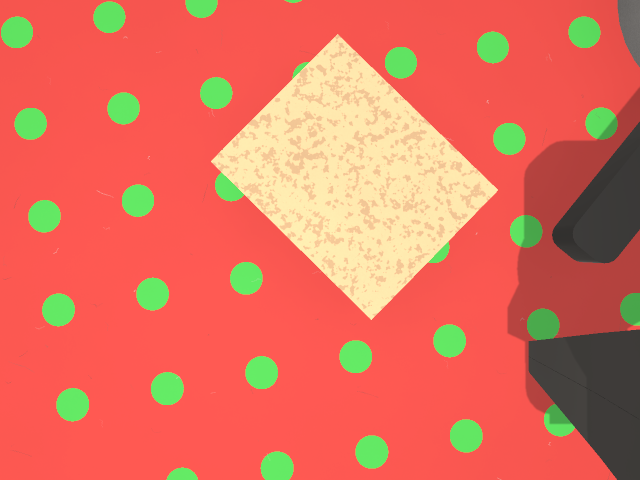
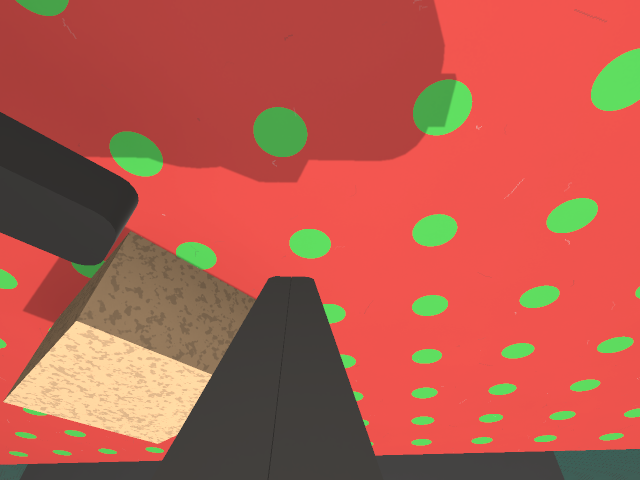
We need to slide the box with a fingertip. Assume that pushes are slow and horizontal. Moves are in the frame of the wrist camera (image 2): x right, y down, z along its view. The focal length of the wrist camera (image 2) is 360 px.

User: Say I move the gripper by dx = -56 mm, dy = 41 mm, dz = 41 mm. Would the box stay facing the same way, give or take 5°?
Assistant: Yes.

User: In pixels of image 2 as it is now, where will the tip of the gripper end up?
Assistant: (163, 368)

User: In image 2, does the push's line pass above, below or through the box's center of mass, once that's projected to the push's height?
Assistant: Through it

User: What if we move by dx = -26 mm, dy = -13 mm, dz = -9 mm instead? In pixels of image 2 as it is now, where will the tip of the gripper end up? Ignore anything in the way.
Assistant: (192, 237)

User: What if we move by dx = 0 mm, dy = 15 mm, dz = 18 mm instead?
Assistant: (296, 317)

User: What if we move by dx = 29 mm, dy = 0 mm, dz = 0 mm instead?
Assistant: (390, 281)

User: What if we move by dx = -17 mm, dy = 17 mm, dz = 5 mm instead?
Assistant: (239, 332)
